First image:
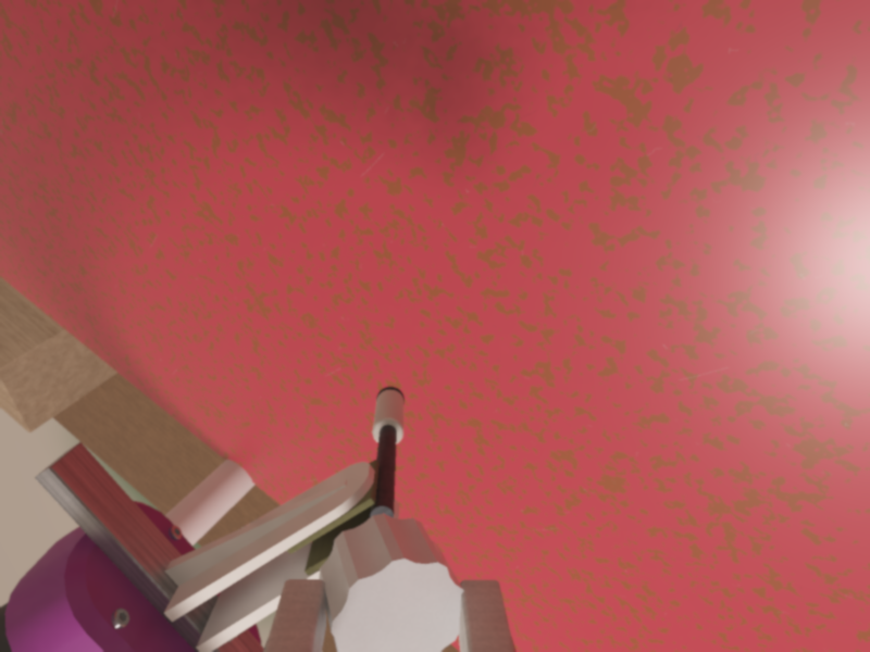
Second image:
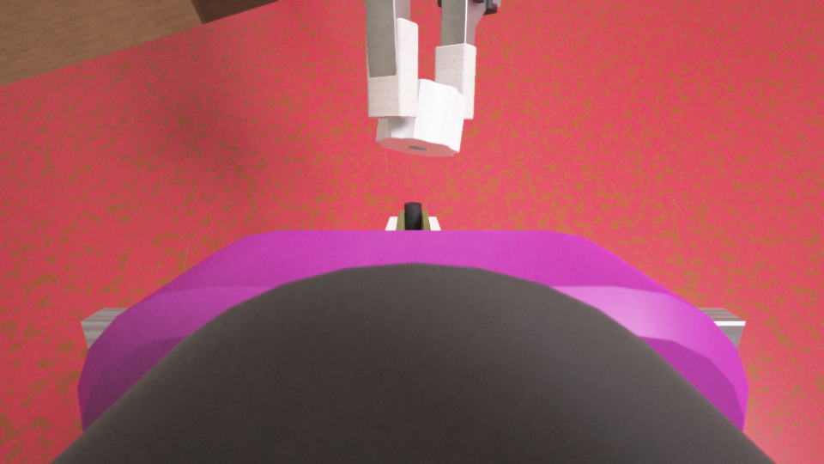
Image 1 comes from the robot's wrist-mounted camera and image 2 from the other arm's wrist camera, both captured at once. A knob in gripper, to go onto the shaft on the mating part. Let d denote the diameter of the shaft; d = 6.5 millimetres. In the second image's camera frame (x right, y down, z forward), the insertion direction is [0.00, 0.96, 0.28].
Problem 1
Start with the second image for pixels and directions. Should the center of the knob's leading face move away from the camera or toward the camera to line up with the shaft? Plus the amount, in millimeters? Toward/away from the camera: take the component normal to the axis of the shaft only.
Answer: away, 0.5 mm
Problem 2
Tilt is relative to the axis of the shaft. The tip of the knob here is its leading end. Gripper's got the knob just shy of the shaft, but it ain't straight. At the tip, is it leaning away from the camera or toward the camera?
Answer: Toward
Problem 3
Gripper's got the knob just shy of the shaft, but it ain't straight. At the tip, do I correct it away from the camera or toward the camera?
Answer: Away
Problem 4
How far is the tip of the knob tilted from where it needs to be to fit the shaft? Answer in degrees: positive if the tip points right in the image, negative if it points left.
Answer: -7.6°
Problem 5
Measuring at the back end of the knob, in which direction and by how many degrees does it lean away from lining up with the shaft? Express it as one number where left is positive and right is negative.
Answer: -7.6°
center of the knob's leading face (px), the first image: [380, 568]
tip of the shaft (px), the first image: [382, 516]
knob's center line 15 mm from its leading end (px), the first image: [396, 609]
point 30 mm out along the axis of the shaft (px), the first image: [376, 590]
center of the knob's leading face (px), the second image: [417, 148]
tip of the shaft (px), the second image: [413, 203]
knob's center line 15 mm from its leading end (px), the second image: [422, 106]
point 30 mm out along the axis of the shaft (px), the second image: [413, 119]
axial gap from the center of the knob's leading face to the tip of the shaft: 20.3 mm
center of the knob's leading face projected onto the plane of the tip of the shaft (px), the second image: [417, 204]
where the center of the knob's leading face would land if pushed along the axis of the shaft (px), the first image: [383, 521]
